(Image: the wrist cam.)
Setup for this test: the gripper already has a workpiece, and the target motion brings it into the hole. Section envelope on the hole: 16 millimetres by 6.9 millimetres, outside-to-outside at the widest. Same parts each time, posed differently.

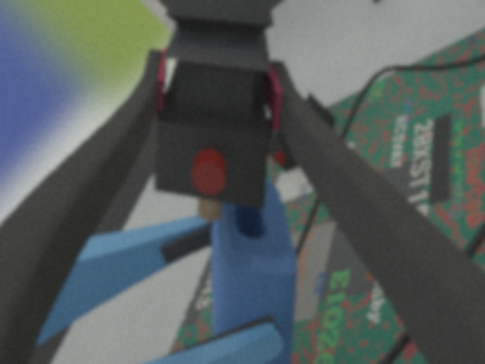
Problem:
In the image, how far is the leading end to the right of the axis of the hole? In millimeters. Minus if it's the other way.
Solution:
-10
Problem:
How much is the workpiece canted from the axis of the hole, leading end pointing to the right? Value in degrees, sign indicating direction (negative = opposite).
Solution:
0
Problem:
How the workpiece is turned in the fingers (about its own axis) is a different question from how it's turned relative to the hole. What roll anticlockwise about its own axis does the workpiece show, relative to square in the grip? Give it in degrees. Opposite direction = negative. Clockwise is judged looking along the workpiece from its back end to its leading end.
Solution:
-5
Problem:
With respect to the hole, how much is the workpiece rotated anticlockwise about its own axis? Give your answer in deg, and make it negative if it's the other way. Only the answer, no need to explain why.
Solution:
-5
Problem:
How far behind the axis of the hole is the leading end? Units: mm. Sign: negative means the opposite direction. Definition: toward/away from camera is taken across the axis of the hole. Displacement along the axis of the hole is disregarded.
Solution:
0
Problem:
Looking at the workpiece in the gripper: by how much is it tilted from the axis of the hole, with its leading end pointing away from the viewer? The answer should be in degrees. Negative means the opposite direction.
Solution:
1
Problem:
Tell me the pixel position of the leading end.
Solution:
(210,201)
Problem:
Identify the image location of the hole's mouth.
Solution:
(248,213)
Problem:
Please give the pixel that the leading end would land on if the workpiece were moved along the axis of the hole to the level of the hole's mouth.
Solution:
(209,205)

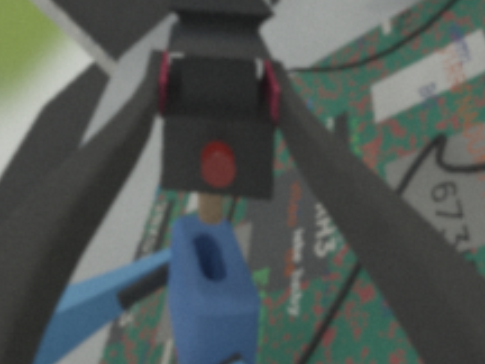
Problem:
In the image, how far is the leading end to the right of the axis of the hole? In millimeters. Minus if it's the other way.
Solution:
-1
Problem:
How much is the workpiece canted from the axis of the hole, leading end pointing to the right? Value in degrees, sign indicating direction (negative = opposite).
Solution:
1
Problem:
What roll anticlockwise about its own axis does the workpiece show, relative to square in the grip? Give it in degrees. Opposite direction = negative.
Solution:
0
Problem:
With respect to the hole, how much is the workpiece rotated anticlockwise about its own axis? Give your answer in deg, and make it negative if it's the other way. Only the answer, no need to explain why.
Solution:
-13
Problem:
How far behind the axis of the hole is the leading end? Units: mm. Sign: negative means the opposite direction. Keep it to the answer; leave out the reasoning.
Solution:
-7
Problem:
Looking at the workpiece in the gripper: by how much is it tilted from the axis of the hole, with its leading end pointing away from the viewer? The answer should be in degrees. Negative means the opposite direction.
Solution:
-4
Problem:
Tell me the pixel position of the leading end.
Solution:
(209,206)
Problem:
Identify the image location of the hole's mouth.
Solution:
(209,254)
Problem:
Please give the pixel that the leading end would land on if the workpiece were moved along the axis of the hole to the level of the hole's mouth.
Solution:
(205,276)
